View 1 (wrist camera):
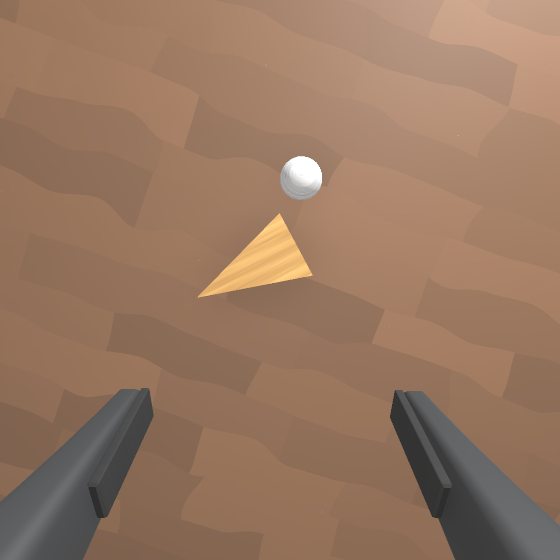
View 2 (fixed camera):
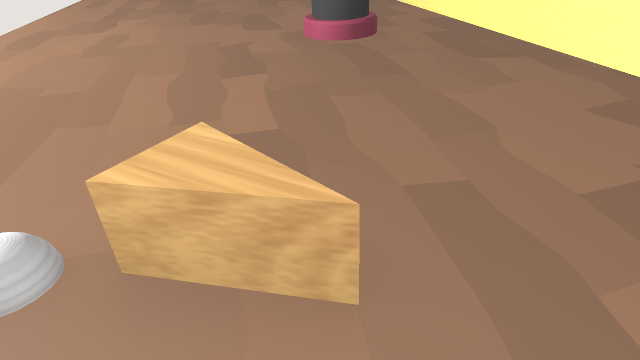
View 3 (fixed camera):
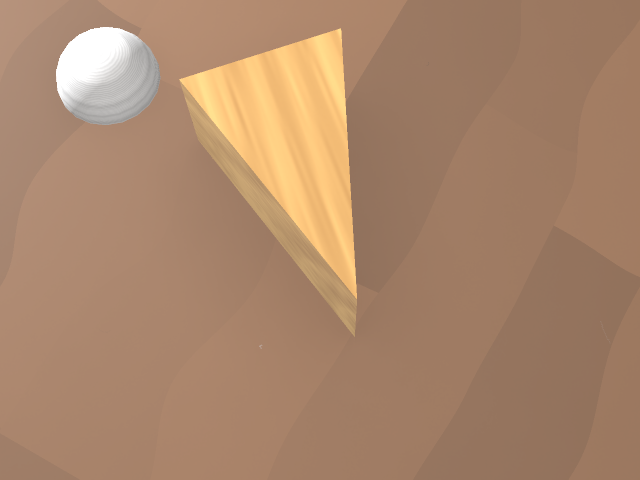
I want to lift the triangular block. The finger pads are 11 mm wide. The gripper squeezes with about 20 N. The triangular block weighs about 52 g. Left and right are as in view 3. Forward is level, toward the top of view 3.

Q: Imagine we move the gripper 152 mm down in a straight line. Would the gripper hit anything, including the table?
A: No
